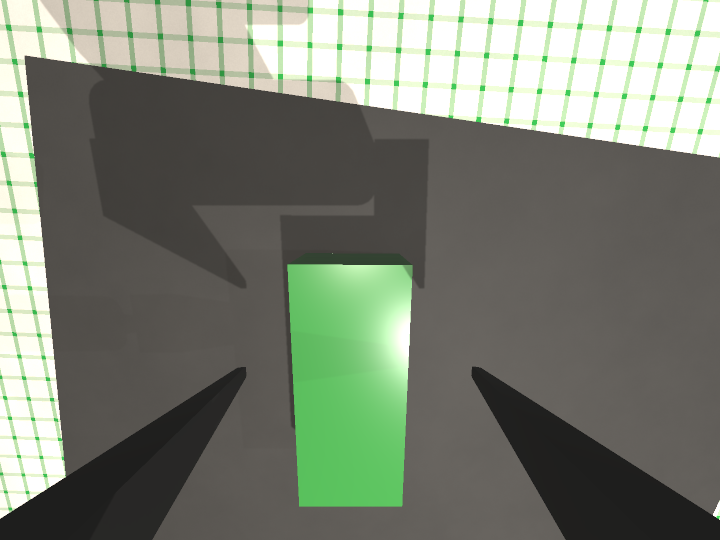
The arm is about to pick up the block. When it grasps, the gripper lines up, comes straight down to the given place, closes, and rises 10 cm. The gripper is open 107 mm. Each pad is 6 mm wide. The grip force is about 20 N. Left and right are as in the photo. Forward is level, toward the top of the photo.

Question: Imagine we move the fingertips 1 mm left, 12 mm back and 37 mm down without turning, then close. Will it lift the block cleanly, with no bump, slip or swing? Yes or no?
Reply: Yes
